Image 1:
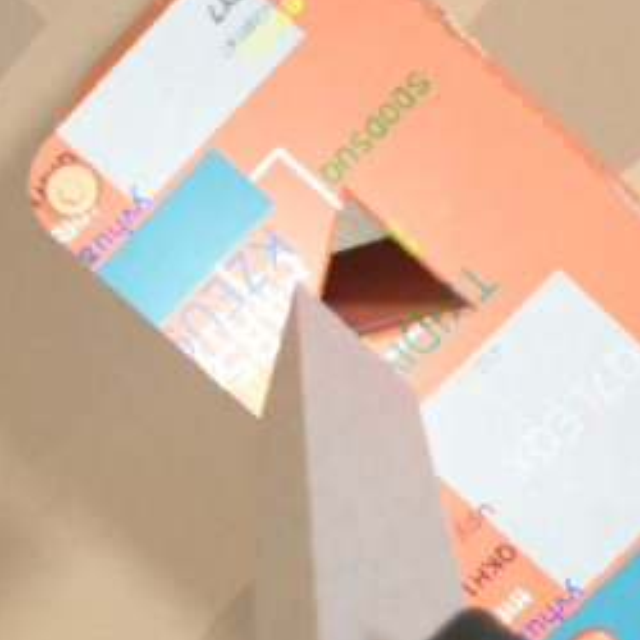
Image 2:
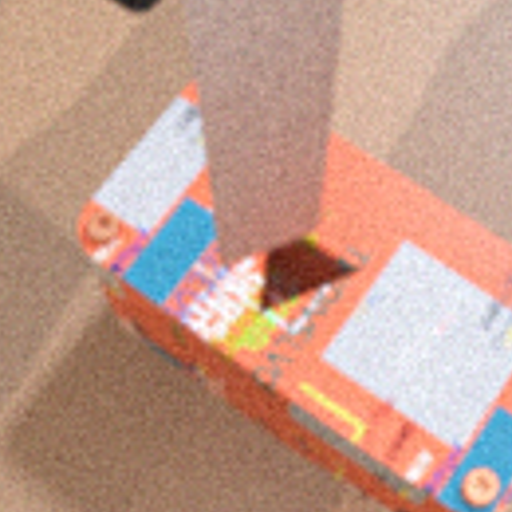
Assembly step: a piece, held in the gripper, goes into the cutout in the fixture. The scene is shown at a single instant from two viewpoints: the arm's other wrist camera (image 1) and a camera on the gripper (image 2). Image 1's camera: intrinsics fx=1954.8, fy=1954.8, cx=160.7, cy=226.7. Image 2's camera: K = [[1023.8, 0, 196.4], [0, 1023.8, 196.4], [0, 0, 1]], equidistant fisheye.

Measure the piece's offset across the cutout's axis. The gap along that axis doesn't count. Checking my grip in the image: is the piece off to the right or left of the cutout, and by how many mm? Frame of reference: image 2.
Left, 6.0 mm

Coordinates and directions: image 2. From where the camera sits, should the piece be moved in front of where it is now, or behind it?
behind
